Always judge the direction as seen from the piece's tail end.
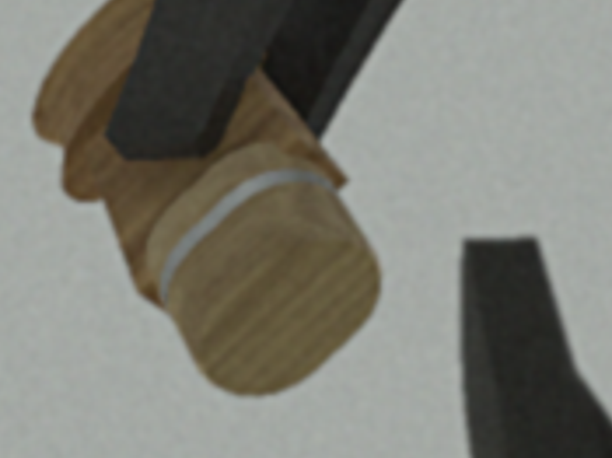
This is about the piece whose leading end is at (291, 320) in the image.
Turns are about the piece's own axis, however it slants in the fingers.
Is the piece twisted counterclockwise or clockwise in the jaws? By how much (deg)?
11° clockwise
